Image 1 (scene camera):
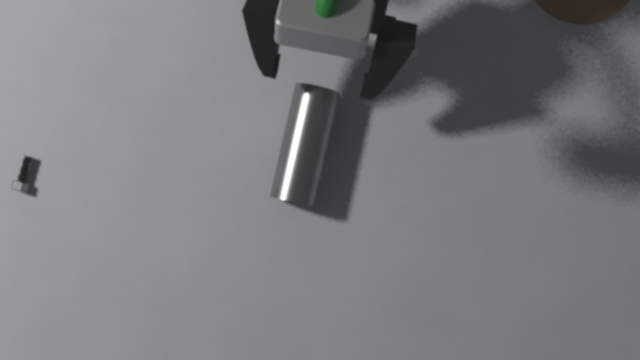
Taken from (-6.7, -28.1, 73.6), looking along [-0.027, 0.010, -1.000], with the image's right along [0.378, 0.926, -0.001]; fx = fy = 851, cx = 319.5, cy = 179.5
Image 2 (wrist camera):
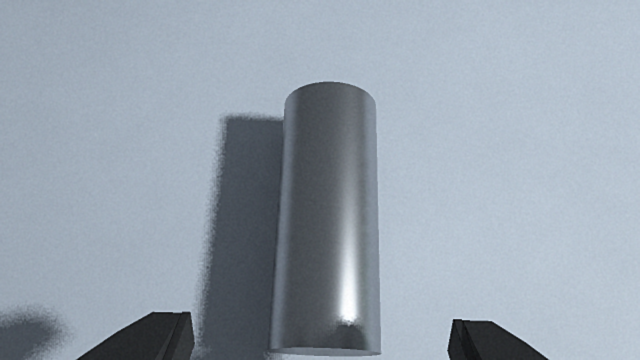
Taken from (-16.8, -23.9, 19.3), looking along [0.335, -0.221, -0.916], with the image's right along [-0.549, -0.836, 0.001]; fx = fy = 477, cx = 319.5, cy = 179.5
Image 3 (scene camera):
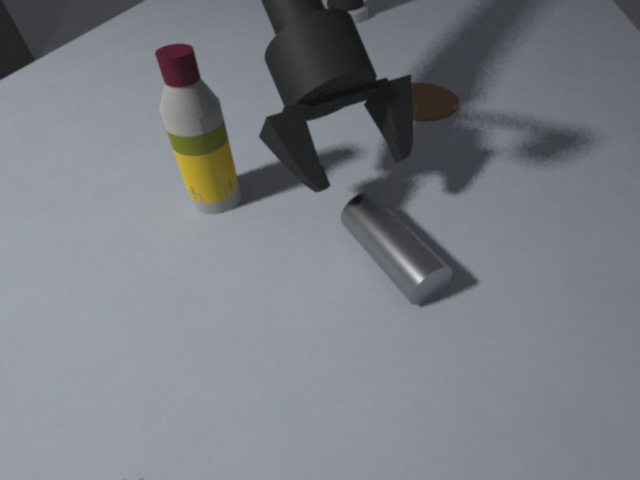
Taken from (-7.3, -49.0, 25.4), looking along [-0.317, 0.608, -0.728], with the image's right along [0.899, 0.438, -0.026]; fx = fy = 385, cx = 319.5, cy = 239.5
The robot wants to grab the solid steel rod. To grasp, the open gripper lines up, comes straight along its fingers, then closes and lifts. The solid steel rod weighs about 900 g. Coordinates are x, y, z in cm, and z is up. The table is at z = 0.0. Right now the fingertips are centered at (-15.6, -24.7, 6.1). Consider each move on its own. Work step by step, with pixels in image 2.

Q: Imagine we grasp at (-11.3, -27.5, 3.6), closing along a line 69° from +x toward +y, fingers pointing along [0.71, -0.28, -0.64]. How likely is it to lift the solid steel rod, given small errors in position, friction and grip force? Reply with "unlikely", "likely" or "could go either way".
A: Open fingertips: (225, 207) and (412, 171)
Their height above the table: 3.6 cm
Way in: clear.
The fingers overlap it by 1.1 cm from their tips.
They meet a corner or a slope.
That's too steep for friction to hold.
Answer: unlikely

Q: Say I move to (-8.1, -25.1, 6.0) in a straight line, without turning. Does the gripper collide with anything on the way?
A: Path of the gripper's tip: (321, 330) to (201, 121)
Height above the table: 6.1 cm to 6.0 cm
Nothing is in the way.
Answer: No.

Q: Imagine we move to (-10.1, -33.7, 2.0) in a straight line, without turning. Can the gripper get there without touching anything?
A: Path of the gripper's tip: (321, 330) to (425, 107)
Height above the table: 6.1 cm to 2.0 cm
After 6.3 cm, a finger hits the solid steel rod at (293, 194).
Answer: No.

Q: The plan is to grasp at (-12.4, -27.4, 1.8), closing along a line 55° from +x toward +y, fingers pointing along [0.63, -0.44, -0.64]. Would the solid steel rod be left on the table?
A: Open fingertips: (245, 227) and (422, 232)
Their height above the table: 1.8 cm
Way in: clear.
The fingers overlap it by 3.9 cm from their tips.
Width at the pads: 3.8 cm
Once gripped, the pads press on it head-on.
Weight: about 900 g
Center of mass: (327, 217)
The pads can hold that.
Answer: No.

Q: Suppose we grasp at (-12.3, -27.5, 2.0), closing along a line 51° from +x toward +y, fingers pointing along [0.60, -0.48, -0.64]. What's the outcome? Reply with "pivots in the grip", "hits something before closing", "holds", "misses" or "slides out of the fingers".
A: Open fingertips: (245, 217) and (424, 233)
Their height above the table: 2.0 cm
Way in: clear.
The fingers overlap it by 3.6 cm from their tips.
Width at the pads: 3.9 cm
Once gripped, the pads press on it about 5° from head-on.
Weight: about 900 g
Center of mass: (327, 217)
The pads can hold that.
Answer: holds

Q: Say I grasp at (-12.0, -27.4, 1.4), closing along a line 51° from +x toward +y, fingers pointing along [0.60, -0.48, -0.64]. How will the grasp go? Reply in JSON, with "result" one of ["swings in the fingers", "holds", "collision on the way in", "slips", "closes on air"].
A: Open fingertips: (241, 218) and (413, 234)
Their height above the table: 1.4 cm
Way in: clear.
The fingers overlap it by 4.5 cm from their tips.
Width at the pads: 3.9 cm
Once gripped, the pads press on it about 5° from head-on.
Weight: about 900 g
Center of mass: (327, 217)
The pads can hold that.
Answer: {"result": "holds"}
